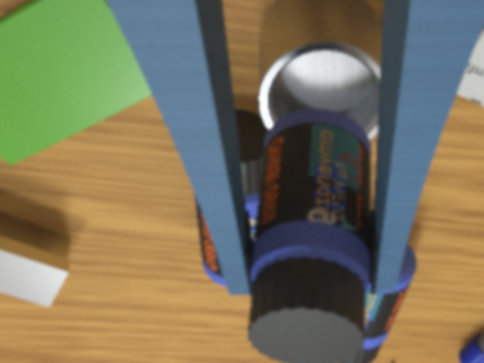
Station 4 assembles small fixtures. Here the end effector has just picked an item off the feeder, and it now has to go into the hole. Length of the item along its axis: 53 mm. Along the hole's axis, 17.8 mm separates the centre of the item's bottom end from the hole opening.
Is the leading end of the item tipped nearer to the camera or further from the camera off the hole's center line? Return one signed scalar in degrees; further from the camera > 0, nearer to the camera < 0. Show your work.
If it were straight, the item would be seen about 39° from end-on
It's seen about 46° from end-on
Its rear end leans 46 - 39 = 7° further from the camera, so its leading end points nearer to the camera
=> -7
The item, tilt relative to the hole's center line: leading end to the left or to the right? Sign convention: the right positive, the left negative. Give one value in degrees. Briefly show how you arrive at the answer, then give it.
Leading end at (318, 143)
50 mm back along its center line: (307, 327)
If it were straight, that would be at (329, 311)
The difference has a component of 24.2 px to the left
At about 4.97 px/mm, that's 24.2 / 4.97 = 4.9 mm
Its rear end leans asin(4.9 / 50) = 6° that way, so its leading end points to the right
=> +6
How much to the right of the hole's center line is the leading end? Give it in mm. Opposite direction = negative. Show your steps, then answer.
Leading end at (318, 143), hole at (325, 103)
Gap along the axis ≈ 17.8 mm
Pushed straight in, it lands at (315, 95)
Its miss has a component of 9.4 px to the left
Scale that way ≈ 4.02 px/mm
Offset = 9.4 / 4.02 = 2.3 mm
=> -2.3
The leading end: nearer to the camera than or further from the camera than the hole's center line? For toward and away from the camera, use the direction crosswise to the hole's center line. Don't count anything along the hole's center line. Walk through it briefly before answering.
Leading end at (318, 143), hole at (325, 103)
Gap along the axis ≈ 17.8 mm
Pushed straight in, it lands at (315, 95)
Its miss has a component of 8.8 px nearer to the camera
Scale that way ≈ 3.47 px/mm
Offset = 8.8 / 3.47 = 2.5 mm
=> Nearer
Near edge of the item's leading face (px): (315, 108)
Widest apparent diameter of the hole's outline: 108 px
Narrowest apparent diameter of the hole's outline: 93 px
